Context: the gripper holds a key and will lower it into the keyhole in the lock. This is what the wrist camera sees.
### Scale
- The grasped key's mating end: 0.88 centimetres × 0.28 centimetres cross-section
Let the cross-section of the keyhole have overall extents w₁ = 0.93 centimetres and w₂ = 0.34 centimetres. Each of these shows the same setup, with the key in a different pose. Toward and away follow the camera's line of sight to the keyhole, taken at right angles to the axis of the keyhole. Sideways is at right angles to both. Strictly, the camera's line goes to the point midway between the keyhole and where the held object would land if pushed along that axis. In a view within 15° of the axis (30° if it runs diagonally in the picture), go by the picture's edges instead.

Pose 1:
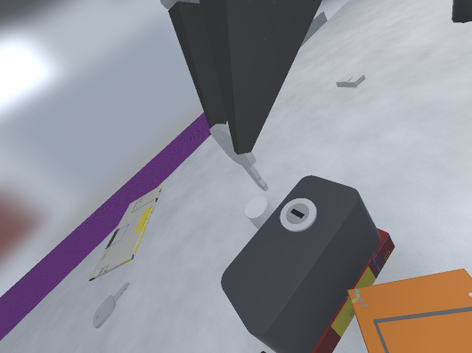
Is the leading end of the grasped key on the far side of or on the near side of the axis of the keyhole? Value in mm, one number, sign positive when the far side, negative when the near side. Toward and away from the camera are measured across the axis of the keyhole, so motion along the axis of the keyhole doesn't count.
6.8

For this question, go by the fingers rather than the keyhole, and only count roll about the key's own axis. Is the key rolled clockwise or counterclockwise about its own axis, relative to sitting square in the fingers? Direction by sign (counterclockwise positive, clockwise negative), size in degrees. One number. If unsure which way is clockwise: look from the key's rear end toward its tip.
9

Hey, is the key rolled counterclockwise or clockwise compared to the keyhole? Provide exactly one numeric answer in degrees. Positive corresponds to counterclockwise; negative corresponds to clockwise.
0
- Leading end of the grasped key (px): (266, 189)
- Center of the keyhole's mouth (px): (297, 213)
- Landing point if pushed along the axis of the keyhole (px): (283, 212)

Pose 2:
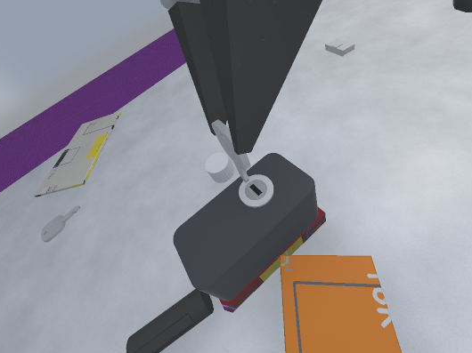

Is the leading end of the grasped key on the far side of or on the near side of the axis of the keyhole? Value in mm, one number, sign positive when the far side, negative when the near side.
7.9

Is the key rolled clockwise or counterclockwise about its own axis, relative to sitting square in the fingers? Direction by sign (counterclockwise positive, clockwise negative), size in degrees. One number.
1

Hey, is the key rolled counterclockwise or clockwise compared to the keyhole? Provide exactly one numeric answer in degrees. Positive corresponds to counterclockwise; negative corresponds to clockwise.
-2
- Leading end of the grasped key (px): (246, 180)
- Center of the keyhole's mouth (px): (255, 189)
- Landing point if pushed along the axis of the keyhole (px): (247, 182)

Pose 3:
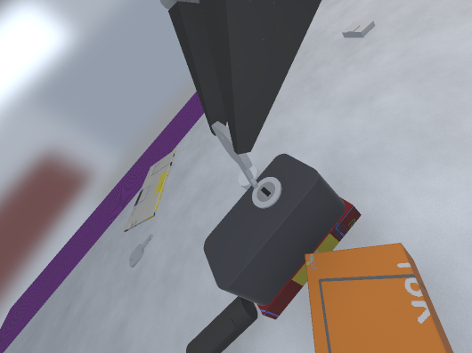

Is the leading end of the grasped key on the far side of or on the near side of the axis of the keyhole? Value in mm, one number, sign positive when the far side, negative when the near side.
-3.6

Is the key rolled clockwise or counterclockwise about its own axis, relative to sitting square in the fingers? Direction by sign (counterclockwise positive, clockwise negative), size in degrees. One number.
0

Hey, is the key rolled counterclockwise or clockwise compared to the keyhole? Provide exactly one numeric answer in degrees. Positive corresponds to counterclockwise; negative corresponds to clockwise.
0
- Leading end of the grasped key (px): (255, 186)
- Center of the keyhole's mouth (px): (265, 191)
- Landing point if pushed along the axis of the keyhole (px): (267, 196)

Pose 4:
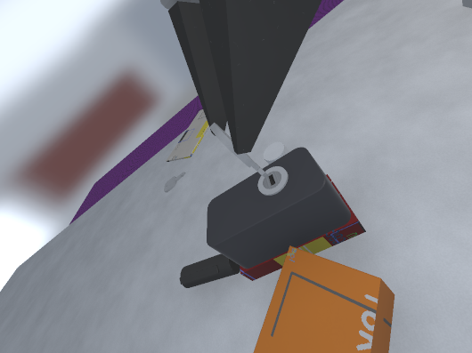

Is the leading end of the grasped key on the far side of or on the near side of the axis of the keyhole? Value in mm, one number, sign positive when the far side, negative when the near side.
-4.8

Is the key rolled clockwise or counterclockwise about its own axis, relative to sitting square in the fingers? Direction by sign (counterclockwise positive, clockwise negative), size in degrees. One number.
-6

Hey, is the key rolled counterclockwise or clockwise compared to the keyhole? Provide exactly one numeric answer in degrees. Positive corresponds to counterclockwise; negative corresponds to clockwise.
18
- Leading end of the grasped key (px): (264, 174)
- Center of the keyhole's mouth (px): (271, 179)
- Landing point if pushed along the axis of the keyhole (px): (274, 184)
